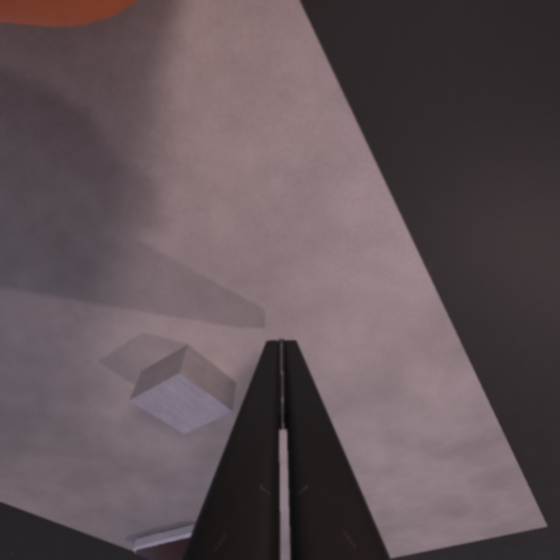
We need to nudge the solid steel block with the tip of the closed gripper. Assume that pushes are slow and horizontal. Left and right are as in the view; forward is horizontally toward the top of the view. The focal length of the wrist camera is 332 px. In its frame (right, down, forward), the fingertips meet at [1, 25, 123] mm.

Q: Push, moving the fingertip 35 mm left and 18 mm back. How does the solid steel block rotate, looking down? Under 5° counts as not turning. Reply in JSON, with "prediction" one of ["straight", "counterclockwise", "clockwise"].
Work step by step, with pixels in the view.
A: The push goes from [281, 347] to [193, 378].
In the view, it goes mostly left.
The center of mass is at [185, 390]. Projected to the push's height, it's at [184, 396].
The push's line passes above the center of mass.
Pushing left, above the center of mass, turns it counterclockwise.
Answer: {"prediction": "counterclockwise"}
